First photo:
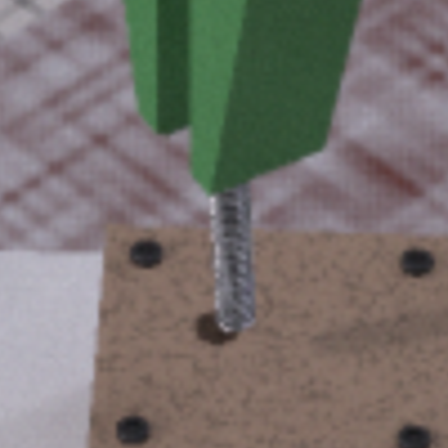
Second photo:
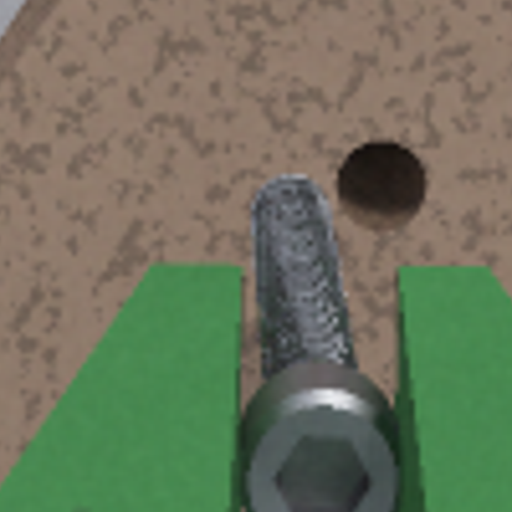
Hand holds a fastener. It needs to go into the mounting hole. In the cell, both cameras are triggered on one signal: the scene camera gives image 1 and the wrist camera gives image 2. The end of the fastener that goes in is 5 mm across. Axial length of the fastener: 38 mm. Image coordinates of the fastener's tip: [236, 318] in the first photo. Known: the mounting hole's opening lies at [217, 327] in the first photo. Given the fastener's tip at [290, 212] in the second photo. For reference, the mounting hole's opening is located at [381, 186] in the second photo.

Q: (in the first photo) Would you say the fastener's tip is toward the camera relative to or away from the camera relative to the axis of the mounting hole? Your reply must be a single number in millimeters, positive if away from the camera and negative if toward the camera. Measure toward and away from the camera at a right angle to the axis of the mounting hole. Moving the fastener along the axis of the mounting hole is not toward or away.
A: -5.5
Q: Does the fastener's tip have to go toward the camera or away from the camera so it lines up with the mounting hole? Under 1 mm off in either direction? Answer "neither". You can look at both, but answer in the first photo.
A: Away
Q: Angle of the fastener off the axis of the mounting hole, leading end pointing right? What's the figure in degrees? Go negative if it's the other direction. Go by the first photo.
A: 2
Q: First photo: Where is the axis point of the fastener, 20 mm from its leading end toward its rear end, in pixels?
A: [230, 200]
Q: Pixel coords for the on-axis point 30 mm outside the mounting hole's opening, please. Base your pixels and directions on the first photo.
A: [216, 151]
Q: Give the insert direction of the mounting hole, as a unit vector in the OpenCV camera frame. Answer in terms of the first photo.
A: [-0.02, 0.61, 0.79]
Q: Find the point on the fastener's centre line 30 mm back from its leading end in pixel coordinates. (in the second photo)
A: [314, 408]
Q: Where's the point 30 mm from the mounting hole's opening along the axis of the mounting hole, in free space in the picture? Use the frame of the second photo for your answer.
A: [410, 383]
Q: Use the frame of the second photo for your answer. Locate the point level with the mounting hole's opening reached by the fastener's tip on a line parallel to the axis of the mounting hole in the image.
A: [289, 172]
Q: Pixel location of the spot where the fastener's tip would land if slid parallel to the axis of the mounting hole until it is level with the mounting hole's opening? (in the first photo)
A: [236, 359]
